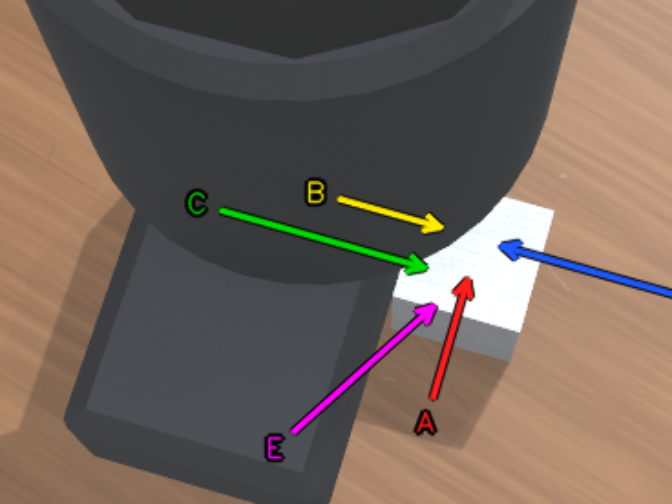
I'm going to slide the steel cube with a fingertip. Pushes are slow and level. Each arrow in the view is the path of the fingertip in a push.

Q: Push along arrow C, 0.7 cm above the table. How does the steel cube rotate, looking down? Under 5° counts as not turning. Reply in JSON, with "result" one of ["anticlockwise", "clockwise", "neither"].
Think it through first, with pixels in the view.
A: The push goes from [221, 210] to [424, 267].
In the view, it goes mostly right.
The center of mass is at [470, 271]. Projected to the push's height, it's at [469, 278].
The push's line passes through the center of mass.
Pushing right, through the center of mass, slides it with almost no turn.
Answer: {"result": "neither"}
